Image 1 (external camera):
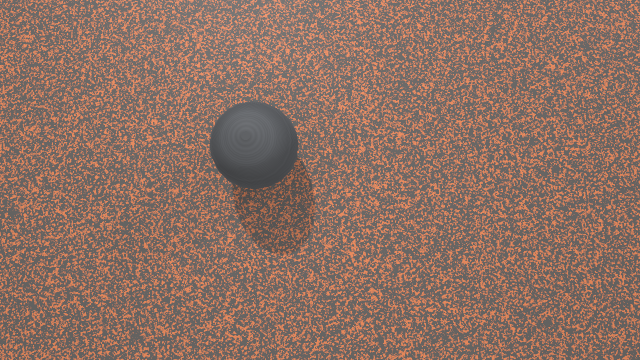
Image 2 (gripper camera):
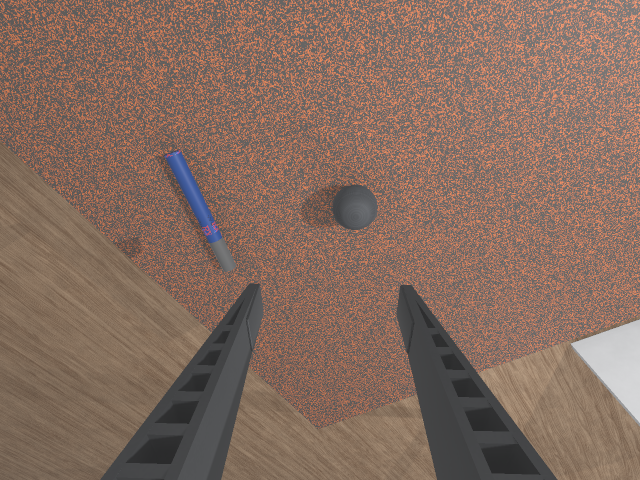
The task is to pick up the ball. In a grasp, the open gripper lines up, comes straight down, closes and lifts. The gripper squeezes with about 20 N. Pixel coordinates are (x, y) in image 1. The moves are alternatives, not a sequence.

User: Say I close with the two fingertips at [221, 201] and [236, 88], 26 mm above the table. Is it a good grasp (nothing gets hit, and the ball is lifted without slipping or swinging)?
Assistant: Yes

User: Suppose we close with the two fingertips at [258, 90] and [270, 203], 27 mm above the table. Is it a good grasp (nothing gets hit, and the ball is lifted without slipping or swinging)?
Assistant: Yes

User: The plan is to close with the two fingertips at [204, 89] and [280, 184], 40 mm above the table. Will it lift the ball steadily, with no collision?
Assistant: No.

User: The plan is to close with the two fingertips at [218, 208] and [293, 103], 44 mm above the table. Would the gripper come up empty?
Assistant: Yes

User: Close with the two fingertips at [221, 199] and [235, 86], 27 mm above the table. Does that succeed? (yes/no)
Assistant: yes

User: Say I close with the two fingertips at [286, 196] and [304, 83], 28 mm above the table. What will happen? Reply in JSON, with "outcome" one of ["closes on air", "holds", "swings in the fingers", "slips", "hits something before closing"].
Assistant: {"outcome": "slips"}

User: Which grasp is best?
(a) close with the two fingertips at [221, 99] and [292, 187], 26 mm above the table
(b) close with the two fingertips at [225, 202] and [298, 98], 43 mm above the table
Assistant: (a)

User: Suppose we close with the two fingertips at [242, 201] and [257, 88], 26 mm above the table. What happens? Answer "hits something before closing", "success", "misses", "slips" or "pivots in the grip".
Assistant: success

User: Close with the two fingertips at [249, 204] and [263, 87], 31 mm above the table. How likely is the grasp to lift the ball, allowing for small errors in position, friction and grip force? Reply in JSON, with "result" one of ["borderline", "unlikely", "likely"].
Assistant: {"result": "borderline"}

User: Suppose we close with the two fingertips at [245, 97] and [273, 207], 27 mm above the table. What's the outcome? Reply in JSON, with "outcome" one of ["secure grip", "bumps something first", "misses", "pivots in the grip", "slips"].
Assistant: {"outcome": "secure grip"}
